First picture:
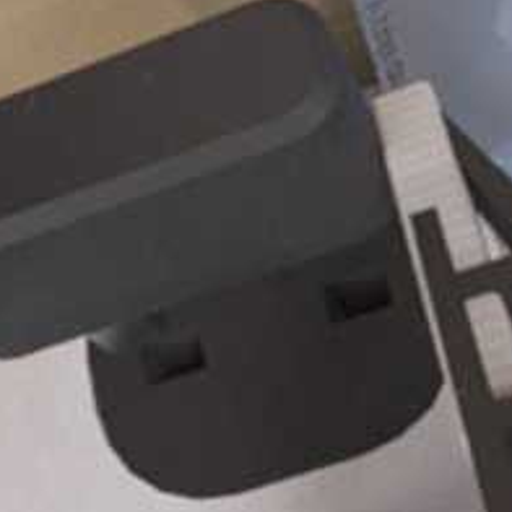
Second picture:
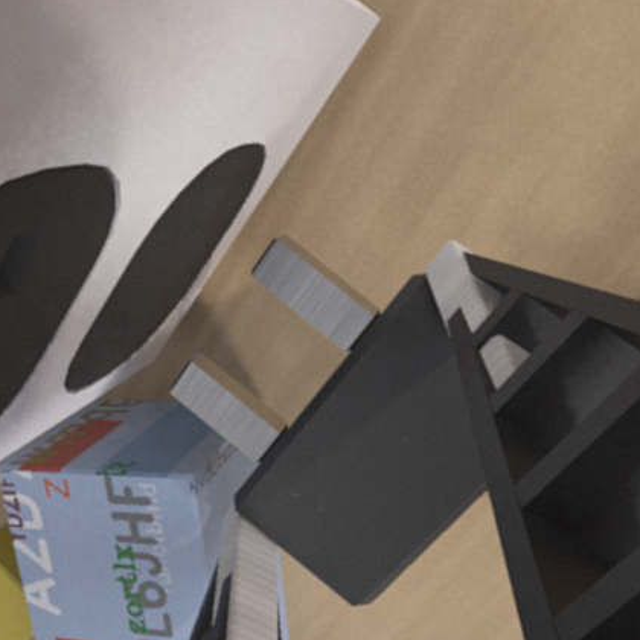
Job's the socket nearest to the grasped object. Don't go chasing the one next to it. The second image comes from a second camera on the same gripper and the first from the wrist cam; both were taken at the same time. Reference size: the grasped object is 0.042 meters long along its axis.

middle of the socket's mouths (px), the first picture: (263, 326)
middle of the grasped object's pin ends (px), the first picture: (234, 297)
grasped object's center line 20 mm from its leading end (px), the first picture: (166, 231)
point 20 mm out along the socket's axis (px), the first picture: (202, 267)
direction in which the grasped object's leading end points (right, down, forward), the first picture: [0.33, 0.42, 0.85]
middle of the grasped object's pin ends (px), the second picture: (223, 314)
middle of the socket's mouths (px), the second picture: (168, 272)
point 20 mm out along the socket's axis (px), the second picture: (279, 362)
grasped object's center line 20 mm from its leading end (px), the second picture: (334, 404)
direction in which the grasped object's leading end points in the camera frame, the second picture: [-0.78, -0.63, 0.03]
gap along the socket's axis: 9.7 mm
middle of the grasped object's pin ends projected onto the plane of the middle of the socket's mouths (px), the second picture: (169, 271)
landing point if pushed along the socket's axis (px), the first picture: (261, 324)
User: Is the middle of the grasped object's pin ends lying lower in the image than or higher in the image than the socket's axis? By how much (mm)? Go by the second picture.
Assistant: 0.2 mm higher
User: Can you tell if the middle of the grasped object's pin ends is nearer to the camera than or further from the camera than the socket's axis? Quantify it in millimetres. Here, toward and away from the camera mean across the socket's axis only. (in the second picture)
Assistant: 0.2 mm further
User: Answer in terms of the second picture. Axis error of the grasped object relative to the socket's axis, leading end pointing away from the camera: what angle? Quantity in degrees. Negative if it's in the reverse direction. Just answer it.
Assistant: 0
